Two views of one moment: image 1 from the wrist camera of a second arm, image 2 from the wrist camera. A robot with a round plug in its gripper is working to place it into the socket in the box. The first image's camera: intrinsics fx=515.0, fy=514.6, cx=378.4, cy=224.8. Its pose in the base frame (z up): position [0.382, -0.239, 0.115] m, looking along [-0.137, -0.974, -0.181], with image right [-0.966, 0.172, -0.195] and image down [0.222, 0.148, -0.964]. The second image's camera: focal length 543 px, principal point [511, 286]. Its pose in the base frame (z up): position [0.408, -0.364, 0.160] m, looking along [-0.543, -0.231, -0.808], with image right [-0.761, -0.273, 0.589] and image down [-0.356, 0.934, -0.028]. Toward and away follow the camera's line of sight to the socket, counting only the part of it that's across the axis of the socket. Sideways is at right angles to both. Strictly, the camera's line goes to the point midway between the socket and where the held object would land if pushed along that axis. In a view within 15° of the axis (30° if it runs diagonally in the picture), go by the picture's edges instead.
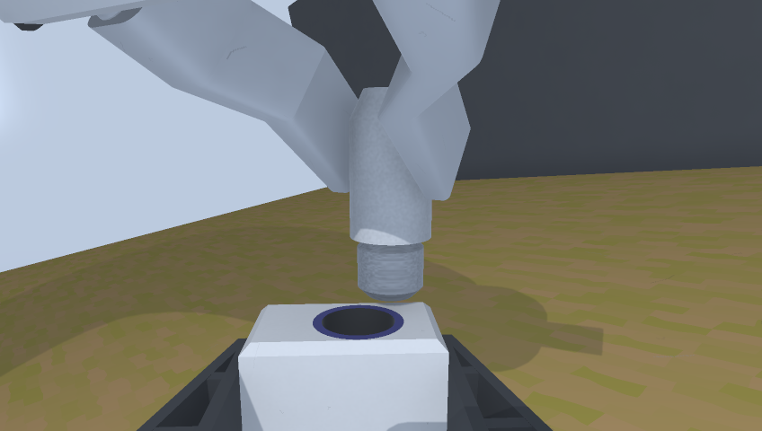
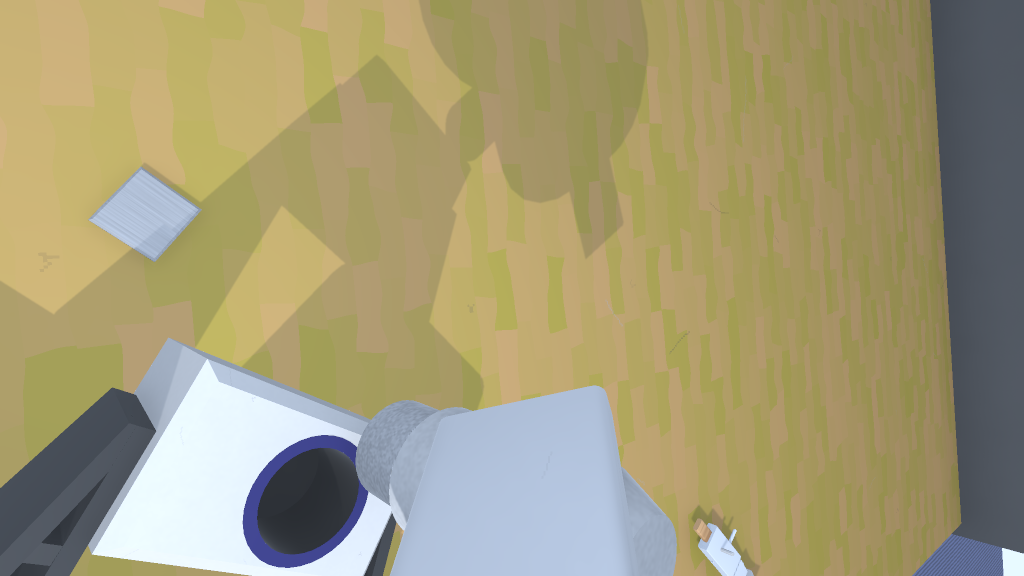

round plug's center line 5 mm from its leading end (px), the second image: [409, 453]

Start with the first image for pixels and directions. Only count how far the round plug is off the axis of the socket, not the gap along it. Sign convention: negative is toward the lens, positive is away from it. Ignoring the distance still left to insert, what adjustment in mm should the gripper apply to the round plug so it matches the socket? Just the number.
-11.9

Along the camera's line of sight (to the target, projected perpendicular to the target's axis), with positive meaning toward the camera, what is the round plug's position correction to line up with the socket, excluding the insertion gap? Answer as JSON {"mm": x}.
{"mm": 11.9}
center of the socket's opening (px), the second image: [311, 500]
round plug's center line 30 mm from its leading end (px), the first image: [390, 166]
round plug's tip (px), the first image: [390, 293]
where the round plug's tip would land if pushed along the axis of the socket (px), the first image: [390, 302]

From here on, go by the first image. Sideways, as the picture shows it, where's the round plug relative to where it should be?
Too far right

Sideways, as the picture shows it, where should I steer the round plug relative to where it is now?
Further left
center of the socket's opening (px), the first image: [358, 320]
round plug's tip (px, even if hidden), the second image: [391, 444]
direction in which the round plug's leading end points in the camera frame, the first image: [0.00, 0.98, 0.19]
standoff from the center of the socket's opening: 2.1 mm
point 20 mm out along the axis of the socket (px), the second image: [384, 557]
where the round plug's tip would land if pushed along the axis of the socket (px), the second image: [384, 440]
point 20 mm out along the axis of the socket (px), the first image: [357, 230]

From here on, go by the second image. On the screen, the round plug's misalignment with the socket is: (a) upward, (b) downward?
(a) upward
